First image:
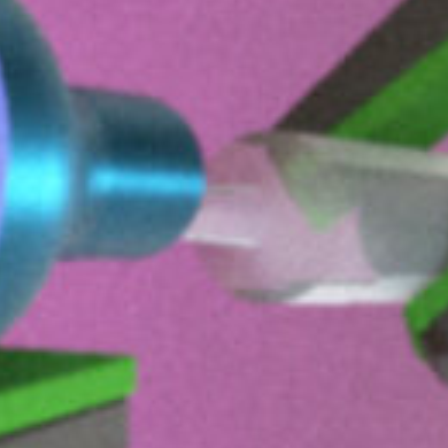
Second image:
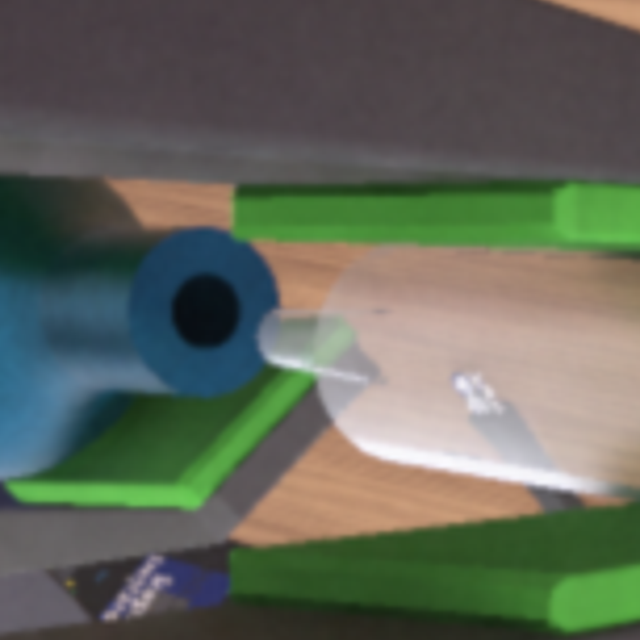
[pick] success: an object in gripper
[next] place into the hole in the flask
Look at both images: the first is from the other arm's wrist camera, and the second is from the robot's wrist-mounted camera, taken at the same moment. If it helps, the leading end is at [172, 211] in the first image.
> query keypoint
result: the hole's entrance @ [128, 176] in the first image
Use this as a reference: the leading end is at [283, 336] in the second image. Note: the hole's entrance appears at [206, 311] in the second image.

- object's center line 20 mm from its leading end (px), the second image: [480, 357]
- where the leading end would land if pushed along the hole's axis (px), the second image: [228, 334]
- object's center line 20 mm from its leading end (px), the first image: [307, 219]
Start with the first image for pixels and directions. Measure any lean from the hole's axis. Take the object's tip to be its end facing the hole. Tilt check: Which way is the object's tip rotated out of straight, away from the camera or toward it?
The tip is rotated 2° away from the camera.
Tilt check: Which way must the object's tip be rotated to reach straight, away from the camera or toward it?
The tip must be rotated 2° toward the camera.
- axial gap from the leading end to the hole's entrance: 6.3 mm
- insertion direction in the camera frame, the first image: [-0.51, -0.06, -0.86]
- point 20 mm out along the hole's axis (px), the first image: [265, 184]
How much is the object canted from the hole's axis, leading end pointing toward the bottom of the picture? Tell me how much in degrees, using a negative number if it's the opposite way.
-1
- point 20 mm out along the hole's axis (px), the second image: [392, 316]
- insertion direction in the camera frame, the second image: [-0.62, -0.01, 0.79]
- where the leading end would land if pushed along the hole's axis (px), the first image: [125, 209]
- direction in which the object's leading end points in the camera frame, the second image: [-0.61, -0.04, 0.79]
